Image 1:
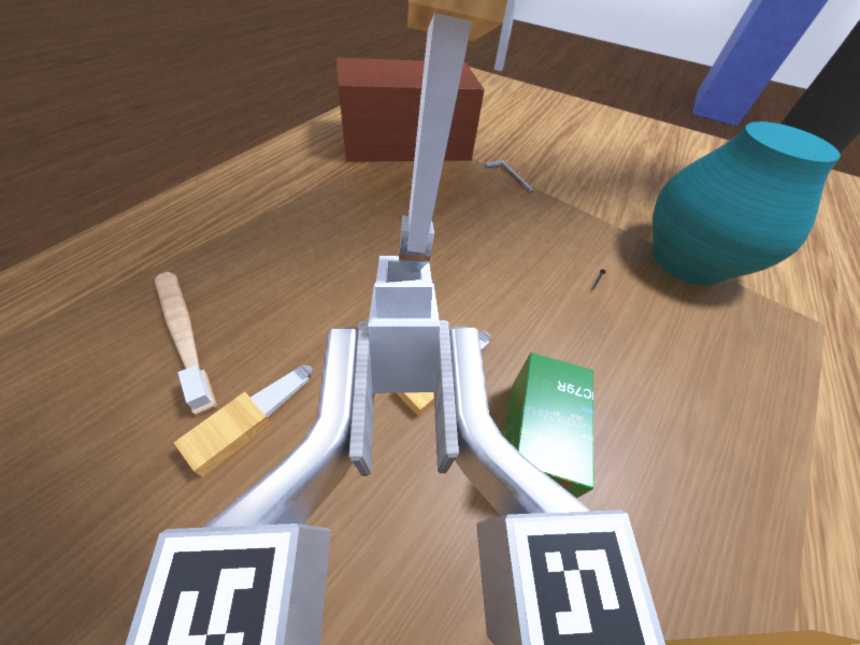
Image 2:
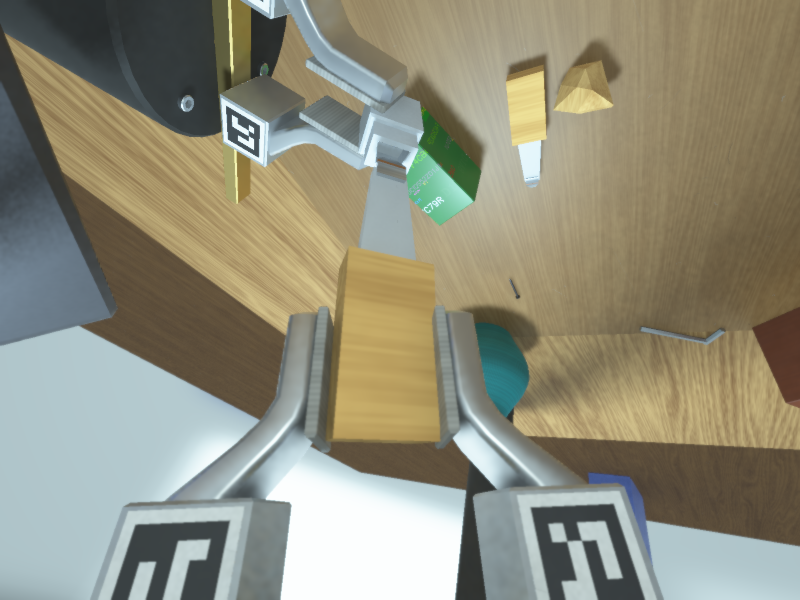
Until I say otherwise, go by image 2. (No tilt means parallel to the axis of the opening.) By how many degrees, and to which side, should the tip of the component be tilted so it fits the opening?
3° to the left
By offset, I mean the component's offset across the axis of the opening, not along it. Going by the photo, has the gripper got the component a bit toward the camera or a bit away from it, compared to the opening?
A bit away from the camera, 1.3 mm.
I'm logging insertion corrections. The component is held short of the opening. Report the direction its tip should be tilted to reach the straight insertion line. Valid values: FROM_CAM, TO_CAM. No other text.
FROM_CAM
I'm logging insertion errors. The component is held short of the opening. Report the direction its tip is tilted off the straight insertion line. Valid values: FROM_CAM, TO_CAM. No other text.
TO_CAM
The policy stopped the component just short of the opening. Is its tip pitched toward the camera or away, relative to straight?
Its tip is pitched toward the camera.
